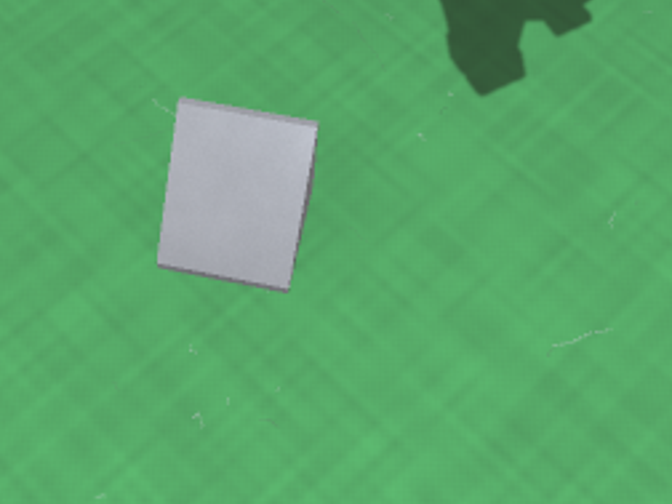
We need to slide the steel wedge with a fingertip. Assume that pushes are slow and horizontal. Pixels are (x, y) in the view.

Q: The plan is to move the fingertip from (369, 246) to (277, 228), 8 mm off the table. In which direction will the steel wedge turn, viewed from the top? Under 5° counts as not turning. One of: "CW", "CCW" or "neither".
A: CW

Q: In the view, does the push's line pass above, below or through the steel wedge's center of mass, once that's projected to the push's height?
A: Below it

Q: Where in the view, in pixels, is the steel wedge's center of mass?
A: (239, 191)
